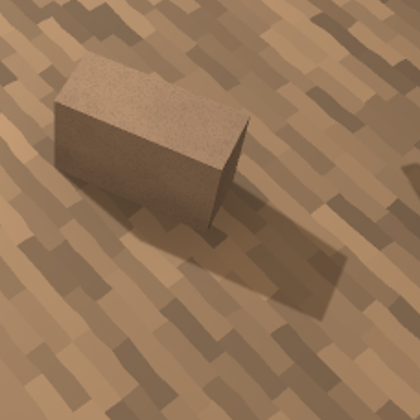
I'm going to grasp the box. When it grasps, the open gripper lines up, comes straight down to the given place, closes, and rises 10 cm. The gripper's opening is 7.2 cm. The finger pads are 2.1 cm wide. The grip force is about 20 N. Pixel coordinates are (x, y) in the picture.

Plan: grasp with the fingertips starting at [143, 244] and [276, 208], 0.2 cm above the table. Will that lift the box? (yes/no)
no
